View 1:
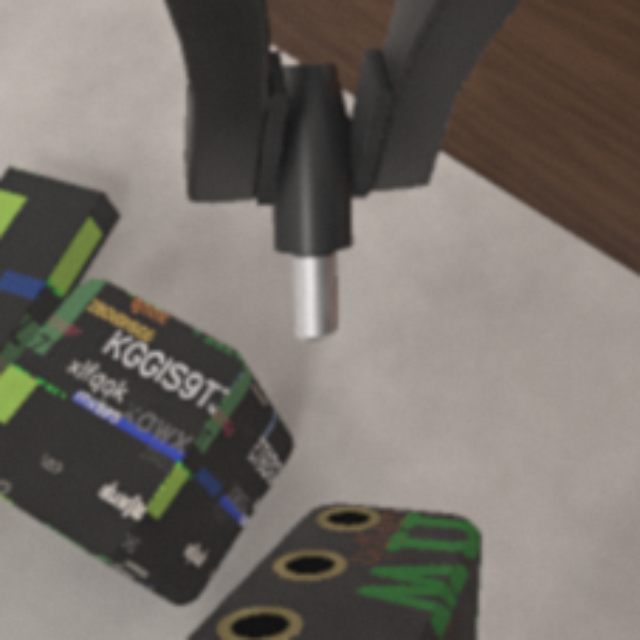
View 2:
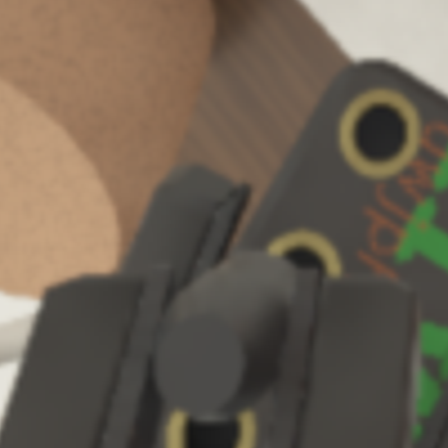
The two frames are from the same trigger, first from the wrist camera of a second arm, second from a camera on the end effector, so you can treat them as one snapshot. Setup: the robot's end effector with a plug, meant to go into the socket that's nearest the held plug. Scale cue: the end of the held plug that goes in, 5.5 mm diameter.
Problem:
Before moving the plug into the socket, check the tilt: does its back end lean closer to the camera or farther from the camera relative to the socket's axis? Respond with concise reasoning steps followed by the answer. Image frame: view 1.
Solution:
If it were straight, the plug would be seen about 80° from end-on
It's seen about 74° from end-on
Its back end leans 80 - 74 = 6° closer to the camera, so its leading end points farther from the camera
So: Closer
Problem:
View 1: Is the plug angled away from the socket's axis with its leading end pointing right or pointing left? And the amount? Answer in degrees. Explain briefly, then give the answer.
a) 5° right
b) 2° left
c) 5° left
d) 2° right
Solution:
Leading end at [315, 336]
30 mm back along its center line: [310, 89]
If it were straight, that would be at [332, 90]
The difference has a component of 21.6 px left
At about 8.41 px/mm, that's 21.6 / 8.41 = 2.6 mm
Its back end leans asin(2.6 / 30) = 5° that way, so its leading end points right
So: a
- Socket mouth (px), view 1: [310, 565]
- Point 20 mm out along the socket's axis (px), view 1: [321, 394]
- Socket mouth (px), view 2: [299, 277]
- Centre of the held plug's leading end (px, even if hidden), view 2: [274, 295]
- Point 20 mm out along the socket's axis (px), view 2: [291, 288]
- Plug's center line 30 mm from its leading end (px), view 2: [207, 356]
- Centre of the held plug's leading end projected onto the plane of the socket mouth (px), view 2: [287, 279]
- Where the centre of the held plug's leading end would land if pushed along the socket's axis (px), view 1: [300, 566]
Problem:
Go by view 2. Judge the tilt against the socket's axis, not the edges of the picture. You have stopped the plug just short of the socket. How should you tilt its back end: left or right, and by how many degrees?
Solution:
Right, 6°
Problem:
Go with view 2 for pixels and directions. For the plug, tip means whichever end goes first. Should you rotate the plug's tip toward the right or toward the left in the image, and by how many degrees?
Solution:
Toward the left, 6°
